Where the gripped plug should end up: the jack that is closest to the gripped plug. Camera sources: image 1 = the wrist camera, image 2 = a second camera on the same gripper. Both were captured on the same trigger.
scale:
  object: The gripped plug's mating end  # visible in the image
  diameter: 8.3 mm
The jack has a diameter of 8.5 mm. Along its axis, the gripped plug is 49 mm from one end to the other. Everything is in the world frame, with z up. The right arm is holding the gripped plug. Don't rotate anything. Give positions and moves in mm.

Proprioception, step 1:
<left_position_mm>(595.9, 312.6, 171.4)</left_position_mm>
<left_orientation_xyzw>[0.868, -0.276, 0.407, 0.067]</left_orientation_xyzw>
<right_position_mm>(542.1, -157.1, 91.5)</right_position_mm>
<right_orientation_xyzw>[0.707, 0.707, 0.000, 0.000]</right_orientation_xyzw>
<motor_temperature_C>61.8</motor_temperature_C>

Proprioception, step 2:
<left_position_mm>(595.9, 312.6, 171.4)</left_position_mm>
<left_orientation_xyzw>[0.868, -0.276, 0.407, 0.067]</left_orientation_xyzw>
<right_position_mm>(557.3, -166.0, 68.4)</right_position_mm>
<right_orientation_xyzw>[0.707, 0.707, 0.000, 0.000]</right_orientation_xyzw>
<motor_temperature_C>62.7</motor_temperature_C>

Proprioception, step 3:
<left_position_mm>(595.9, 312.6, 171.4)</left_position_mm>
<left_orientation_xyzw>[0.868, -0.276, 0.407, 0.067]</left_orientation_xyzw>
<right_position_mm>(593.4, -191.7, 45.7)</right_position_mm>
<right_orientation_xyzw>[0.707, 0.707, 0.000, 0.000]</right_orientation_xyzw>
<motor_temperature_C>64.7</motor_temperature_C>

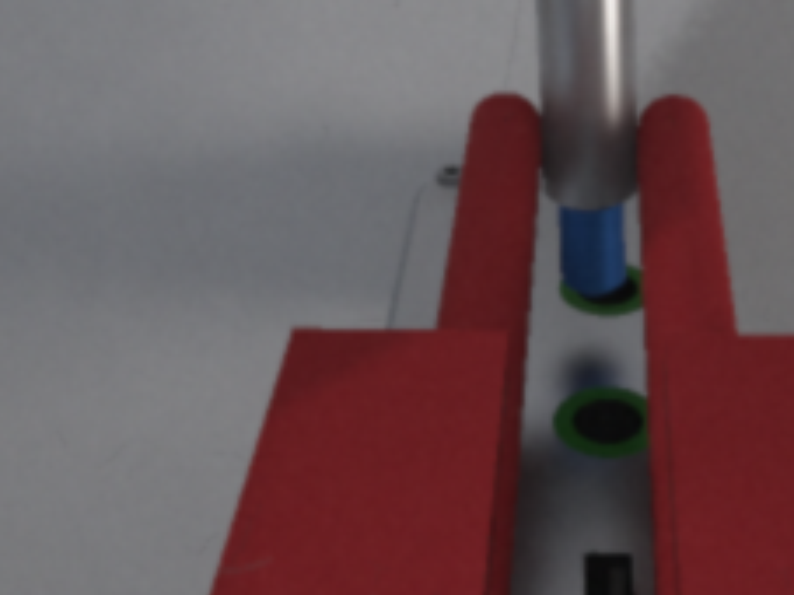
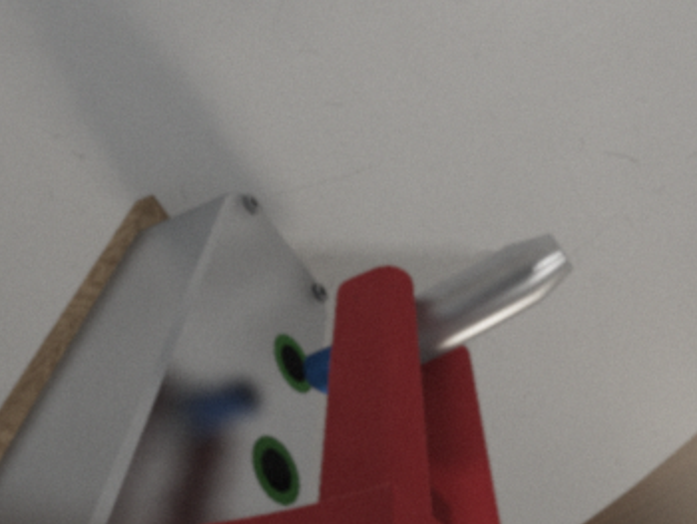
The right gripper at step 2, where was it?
(557.3, -166.0, 68.4)

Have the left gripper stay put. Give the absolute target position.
(595.9, 312.6, 171.4)
